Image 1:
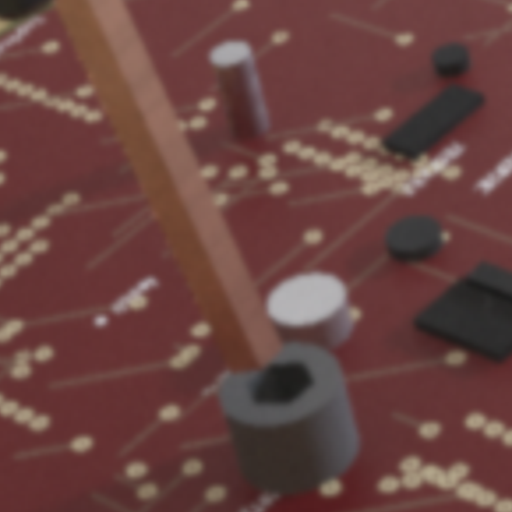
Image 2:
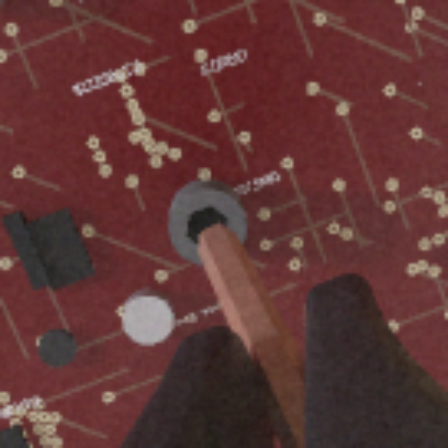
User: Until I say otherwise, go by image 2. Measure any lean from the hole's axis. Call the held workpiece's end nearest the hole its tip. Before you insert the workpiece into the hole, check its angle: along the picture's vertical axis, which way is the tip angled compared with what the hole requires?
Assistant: Up
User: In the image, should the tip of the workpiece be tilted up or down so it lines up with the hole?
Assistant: down
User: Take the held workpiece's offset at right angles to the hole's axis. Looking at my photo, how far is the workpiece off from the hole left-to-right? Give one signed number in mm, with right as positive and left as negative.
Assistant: +1 mm
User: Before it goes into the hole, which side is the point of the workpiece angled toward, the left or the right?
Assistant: It's angled toward the left.
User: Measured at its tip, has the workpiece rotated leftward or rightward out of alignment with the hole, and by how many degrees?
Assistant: Leftward, 7°
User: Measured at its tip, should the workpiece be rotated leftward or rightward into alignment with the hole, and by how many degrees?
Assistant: Rightward, 7°
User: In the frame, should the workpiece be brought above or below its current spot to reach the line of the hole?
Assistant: Above
